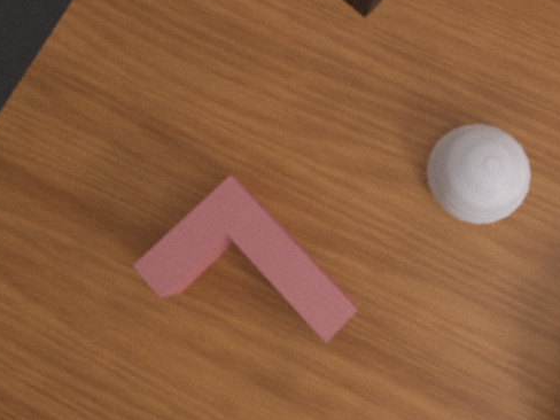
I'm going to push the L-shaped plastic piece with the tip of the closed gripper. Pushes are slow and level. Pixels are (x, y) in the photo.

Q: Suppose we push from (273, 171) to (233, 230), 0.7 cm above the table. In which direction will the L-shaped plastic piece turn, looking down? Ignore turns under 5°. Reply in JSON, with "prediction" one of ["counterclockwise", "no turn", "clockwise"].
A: {"prediction": "counterclockwise"}
